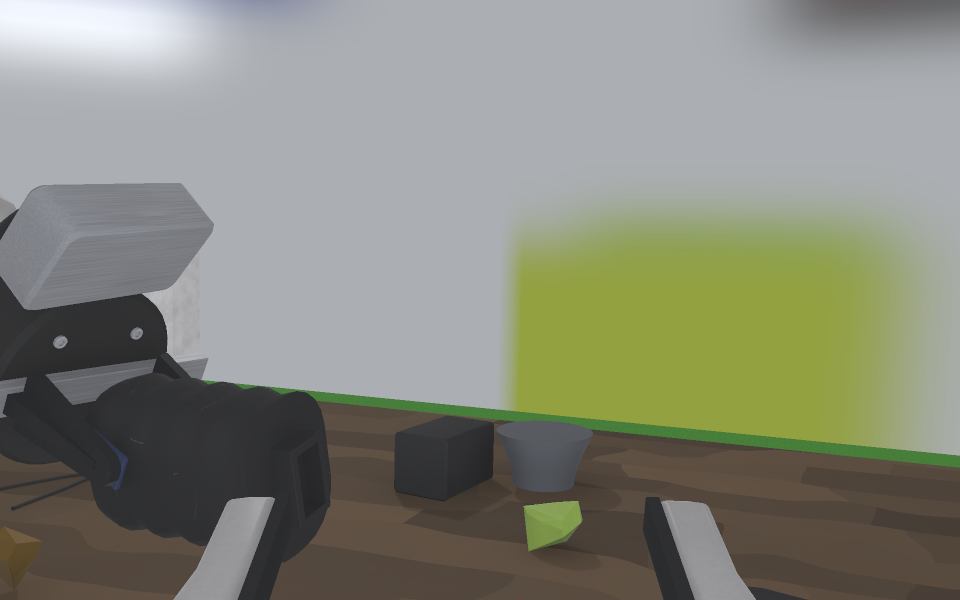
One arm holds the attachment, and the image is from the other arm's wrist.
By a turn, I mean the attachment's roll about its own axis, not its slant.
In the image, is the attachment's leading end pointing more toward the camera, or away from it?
Toward

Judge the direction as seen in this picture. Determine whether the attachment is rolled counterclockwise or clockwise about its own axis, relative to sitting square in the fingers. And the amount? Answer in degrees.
Counterclockwise, 12.9 degrees

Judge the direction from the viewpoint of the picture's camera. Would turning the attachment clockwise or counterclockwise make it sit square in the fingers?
Clockwise

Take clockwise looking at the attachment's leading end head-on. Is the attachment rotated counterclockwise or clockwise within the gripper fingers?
Counterclockwise

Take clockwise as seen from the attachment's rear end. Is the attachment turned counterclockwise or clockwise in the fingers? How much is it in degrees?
Clockwise, 12.9 degrees
